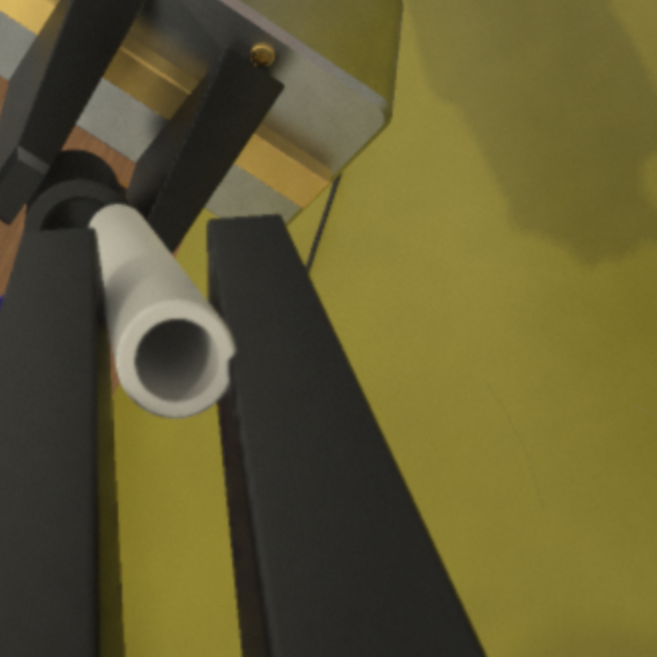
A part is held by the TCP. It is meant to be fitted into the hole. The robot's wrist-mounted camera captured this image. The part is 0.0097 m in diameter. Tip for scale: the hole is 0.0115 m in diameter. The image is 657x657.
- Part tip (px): (117, 234)
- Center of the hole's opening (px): (80, 236)
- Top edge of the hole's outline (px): (80, 201)
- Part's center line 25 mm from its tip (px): (127, 255)
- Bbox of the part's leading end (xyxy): [88, 204, 147, 263]
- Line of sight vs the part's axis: 7°
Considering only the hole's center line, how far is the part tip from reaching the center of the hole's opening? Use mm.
Hard to tell when looking along the axis: probably 0 to 12 mm. A side view would help.
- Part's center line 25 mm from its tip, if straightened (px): (130, 270)
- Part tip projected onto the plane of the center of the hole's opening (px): (117, 232)
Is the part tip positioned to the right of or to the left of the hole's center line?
Right
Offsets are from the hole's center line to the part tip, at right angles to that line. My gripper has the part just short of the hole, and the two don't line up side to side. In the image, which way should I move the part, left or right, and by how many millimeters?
Left, 6.0 mm
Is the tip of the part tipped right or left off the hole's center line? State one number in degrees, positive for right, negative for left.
+1
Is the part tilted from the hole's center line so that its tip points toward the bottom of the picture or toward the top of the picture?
Down
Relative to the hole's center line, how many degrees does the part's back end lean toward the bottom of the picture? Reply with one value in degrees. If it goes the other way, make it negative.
-5
